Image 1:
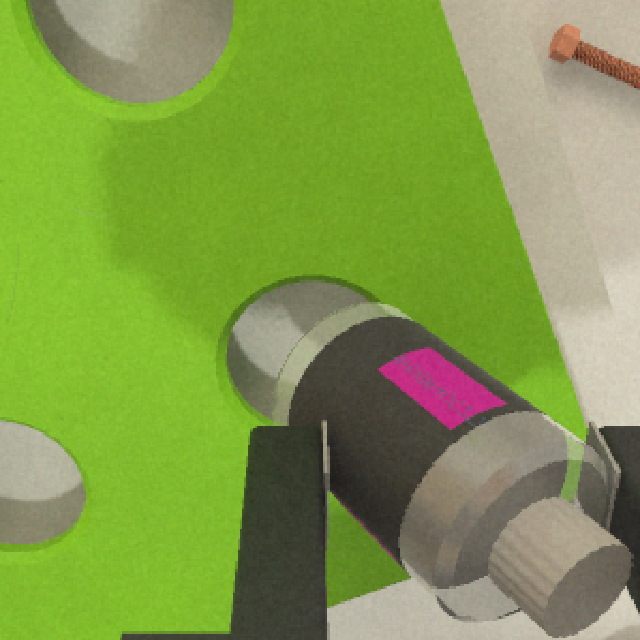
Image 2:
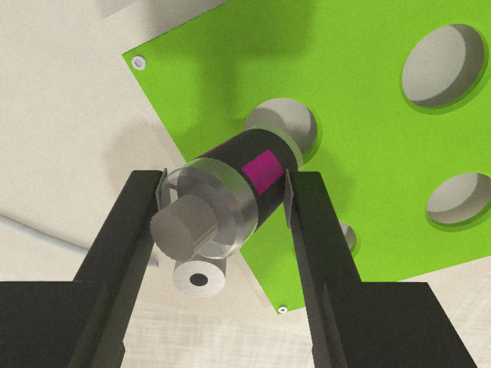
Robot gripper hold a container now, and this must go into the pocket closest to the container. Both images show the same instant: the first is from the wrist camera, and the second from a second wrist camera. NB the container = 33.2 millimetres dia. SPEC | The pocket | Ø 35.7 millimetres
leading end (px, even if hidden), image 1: (344, 379)
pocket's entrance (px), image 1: (311, 366)
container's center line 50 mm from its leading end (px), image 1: (516, 529)
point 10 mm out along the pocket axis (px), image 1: (312, 389)
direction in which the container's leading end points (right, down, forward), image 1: [-0.50, -0.51, 0.70]
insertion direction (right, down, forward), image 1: [-0.01, -0.52, 0.85]
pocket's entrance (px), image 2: (280, 136)
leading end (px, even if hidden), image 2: (269, 160)
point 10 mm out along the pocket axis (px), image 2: (282, 145)
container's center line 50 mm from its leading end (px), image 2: (202, 212)
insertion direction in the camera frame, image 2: [0.00, -0.53, 0.85]
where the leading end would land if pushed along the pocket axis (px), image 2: (267, 145)
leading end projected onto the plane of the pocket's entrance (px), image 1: (341, 345)

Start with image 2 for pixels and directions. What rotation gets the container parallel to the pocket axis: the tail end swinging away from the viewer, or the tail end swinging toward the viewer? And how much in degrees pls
away, 11.0°

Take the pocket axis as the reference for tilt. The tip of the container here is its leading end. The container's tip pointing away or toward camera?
away

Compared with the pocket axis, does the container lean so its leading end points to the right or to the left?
right

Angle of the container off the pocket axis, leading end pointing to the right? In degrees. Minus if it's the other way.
27.6

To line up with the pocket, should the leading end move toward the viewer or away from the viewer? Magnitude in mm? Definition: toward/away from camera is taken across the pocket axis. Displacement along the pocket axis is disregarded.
toward, 3.5 mm

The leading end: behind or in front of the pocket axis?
behind

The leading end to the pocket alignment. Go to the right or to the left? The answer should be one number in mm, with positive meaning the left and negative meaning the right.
-6.8

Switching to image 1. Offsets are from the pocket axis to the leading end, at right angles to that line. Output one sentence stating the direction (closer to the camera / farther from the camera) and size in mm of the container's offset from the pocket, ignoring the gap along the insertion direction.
The container is 4.4 mm closer to the camera.

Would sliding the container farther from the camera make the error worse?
No

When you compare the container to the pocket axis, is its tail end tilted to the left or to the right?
right

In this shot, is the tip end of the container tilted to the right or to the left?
It's tilted to the left.
